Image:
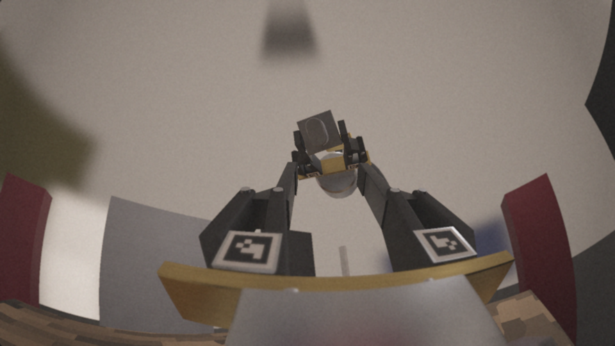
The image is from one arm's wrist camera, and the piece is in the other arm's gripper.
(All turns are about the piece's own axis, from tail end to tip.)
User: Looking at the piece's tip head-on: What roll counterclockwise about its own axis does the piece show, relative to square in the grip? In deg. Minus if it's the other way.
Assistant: +7
